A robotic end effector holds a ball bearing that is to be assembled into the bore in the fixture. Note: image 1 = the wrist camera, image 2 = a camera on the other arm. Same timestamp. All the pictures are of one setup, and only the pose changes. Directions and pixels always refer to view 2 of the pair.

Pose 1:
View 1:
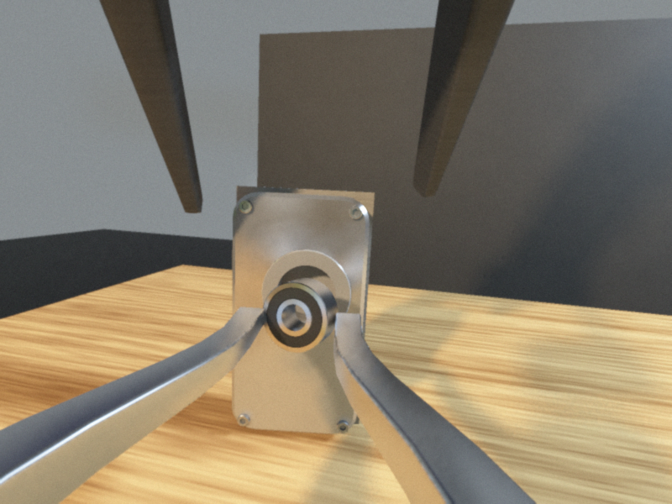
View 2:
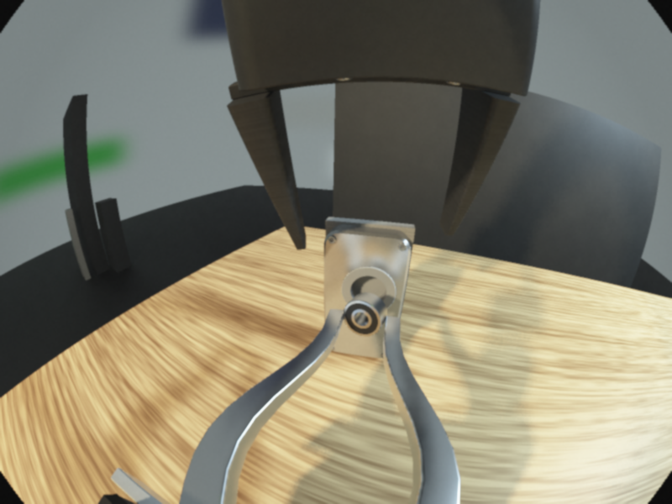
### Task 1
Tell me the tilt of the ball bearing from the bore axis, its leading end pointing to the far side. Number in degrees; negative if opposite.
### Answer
4
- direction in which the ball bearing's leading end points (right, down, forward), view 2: [0.48, -0.25, 0.84]

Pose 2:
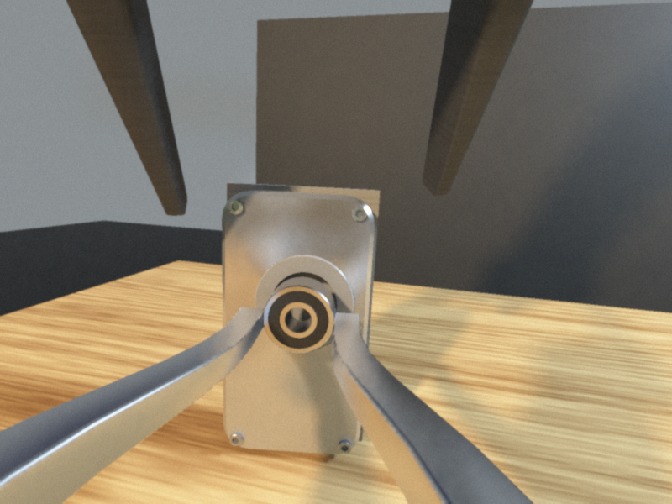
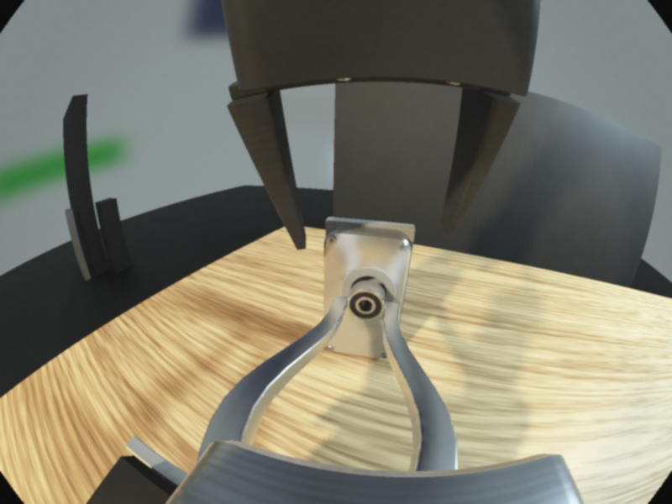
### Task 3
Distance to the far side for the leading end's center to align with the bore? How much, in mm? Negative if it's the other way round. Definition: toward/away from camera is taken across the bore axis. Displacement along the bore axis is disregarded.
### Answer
0.0
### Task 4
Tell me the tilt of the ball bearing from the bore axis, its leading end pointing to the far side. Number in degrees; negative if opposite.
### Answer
0
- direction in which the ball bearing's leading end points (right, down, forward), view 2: [0.22, -0.38, 0.90]

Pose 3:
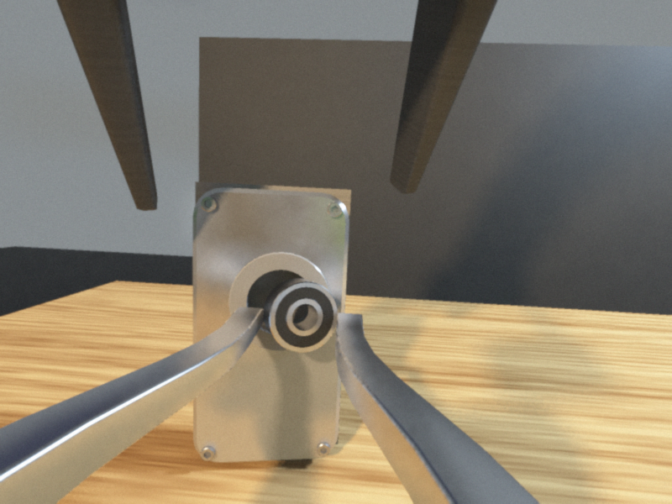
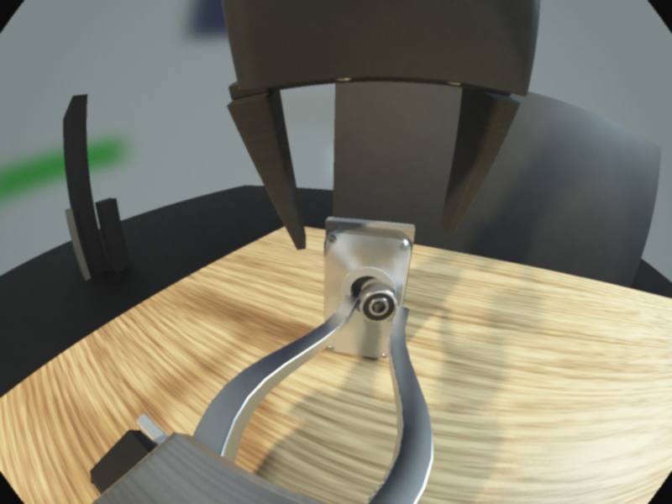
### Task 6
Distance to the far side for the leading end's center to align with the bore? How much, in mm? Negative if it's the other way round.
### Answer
-1.5
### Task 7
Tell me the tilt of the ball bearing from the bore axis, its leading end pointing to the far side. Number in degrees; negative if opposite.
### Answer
7
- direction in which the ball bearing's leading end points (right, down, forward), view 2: [-0.02, -0.30, 0.95]
